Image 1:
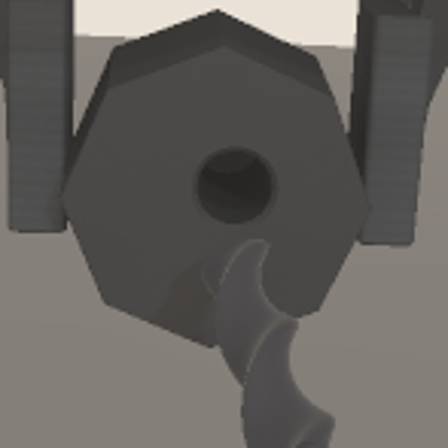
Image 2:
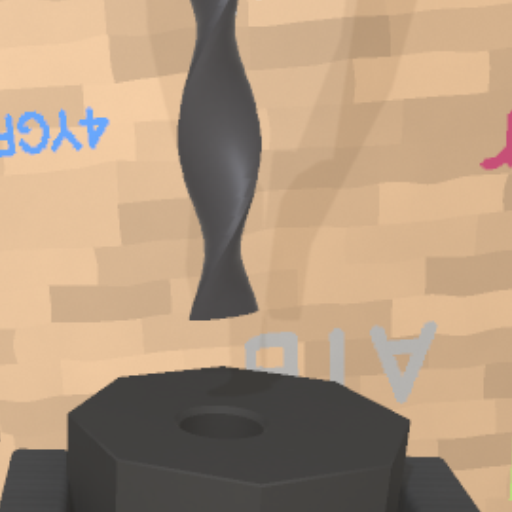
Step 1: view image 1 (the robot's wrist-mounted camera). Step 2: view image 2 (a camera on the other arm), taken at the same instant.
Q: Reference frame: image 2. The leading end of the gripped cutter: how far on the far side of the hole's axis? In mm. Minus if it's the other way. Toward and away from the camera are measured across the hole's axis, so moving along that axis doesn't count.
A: 6.1

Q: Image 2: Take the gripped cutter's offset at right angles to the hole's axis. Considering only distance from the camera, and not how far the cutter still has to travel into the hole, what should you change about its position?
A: Move it closer to the camera

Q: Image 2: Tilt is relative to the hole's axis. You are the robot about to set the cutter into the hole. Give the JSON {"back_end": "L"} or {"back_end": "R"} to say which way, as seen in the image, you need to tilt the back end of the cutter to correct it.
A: {"back_end": "R"}

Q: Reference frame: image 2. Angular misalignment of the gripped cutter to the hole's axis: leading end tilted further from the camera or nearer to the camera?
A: nearer

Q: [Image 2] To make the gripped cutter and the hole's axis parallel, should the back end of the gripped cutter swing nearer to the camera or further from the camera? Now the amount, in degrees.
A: 3° nearer

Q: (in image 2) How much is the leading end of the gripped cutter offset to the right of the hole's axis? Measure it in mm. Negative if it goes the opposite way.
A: -0.5

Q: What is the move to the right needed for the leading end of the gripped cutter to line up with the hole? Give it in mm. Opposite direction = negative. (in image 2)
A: 0.5
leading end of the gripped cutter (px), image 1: [234, 259]
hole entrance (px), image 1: [234, 189]
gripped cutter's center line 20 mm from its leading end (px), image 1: [255, 322]
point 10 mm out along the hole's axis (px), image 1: [238, 210]
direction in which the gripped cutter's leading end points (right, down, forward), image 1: [-0.13, -0.49, 0.86]
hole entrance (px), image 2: [221, 421]
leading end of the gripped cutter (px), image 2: [224, 314]
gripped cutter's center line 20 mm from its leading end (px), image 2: [219, 145]
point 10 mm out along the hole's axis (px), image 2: [226, 342]
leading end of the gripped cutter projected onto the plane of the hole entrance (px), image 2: [218, 405]
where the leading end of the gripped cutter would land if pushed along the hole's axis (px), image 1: [231, 232]

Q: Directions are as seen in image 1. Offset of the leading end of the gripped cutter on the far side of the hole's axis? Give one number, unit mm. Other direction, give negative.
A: 6.0
